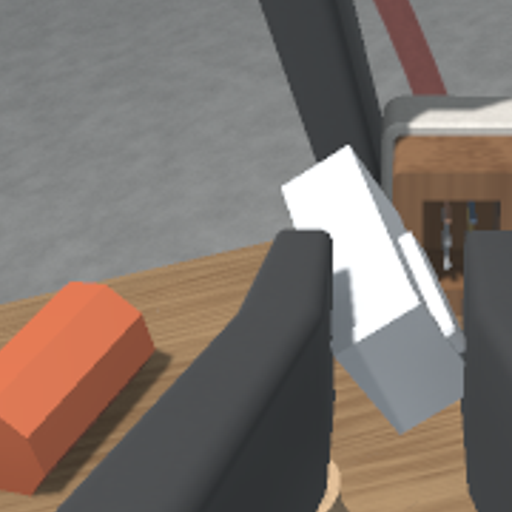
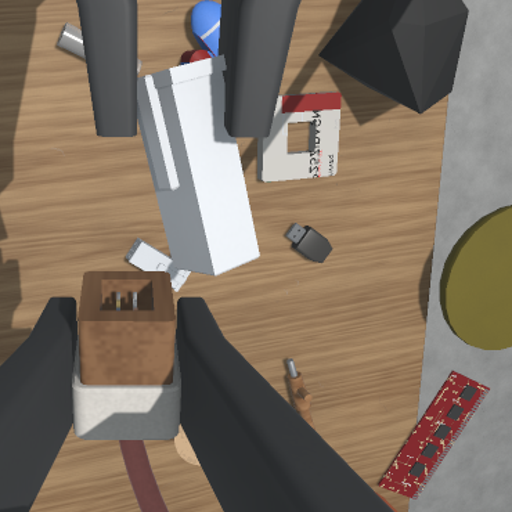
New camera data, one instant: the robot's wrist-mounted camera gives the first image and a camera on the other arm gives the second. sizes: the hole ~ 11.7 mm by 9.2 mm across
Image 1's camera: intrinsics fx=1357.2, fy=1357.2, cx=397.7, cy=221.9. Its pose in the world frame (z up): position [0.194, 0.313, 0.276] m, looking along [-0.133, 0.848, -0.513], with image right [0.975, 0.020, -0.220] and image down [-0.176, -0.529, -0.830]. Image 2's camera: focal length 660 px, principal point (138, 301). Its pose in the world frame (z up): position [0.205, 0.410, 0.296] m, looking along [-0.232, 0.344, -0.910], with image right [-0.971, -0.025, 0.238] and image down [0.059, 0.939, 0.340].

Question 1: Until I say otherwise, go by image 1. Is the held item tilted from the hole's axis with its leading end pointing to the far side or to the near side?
Near side
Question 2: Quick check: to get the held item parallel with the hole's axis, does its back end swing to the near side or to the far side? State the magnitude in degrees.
Near side, 11°
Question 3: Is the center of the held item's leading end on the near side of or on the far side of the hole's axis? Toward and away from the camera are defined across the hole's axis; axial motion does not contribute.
Near side
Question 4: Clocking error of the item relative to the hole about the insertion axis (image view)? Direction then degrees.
CCW 31 deg
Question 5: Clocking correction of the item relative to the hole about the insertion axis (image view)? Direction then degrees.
CW 31 deg
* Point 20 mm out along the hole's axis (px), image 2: (127, 184)
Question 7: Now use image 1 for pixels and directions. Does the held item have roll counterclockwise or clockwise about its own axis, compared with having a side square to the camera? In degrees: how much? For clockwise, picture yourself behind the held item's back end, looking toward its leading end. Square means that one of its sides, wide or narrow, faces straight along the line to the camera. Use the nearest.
Counterclockwise, 12°
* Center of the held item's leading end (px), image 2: (216, 263)
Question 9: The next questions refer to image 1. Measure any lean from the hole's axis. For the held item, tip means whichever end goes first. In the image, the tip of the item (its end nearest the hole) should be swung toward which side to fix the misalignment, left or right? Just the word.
right
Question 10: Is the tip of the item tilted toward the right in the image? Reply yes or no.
no
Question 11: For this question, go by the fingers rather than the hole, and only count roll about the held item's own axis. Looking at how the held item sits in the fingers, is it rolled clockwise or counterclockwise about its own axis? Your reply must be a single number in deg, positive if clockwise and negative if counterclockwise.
-29
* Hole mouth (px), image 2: (126, 294)
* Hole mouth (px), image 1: (460, 245)
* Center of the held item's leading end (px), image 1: (340, 198)
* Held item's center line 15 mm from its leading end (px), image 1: (373, 280)
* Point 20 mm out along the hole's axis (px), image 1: (468, 324)
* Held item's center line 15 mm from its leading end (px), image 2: (194, 167)
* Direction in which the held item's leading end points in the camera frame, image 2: [0.25, 0.92, 0.29]
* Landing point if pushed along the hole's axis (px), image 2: (211, 325)
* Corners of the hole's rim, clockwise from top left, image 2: (101, 279), (151, 279), (154, 311), (99, 310)
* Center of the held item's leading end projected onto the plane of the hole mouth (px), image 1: (344, 162)
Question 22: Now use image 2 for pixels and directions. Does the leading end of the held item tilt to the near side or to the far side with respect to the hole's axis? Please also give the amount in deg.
Near side, 10°
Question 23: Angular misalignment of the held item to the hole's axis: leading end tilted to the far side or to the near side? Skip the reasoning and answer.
Near side
